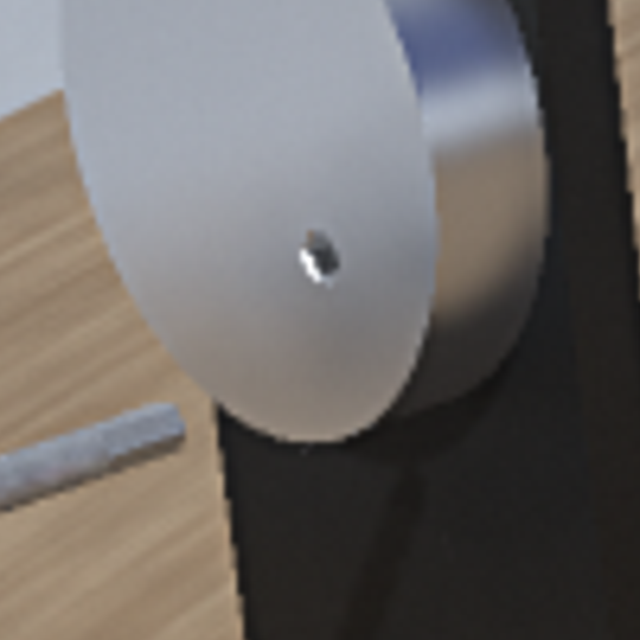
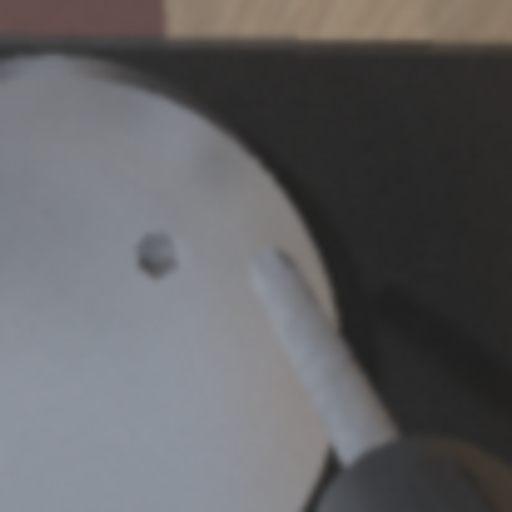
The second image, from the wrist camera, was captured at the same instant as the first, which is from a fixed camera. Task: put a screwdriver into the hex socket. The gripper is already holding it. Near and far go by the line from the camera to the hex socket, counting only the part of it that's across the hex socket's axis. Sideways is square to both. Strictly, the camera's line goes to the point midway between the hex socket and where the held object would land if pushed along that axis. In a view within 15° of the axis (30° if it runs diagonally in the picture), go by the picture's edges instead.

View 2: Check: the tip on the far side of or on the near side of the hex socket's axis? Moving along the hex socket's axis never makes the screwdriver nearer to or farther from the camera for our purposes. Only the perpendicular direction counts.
near side
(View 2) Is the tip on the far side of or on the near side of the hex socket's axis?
near side
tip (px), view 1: (173, 424)
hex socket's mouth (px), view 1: (321, 257)
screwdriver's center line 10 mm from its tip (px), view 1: (94, 452)
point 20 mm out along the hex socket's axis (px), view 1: (170, 306)
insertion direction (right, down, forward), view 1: [0.68, -0.19, 0.71]
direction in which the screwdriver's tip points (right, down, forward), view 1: [0.68, -0.19, 0.71]
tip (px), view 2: (271, 268)
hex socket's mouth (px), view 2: (158, 256)
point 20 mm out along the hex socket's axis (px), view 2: (175, 304)
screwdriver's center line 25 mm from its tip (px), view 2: (310, 340)
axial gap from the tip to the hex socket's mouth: 25.3 mm
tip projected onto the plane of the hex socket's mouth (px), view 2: (239, 210)
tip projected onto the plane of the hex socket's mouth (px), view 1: (365, 358)
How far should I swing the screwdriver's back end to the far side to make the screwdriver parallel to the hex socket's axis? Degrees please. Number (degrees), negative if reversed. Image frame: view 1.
0
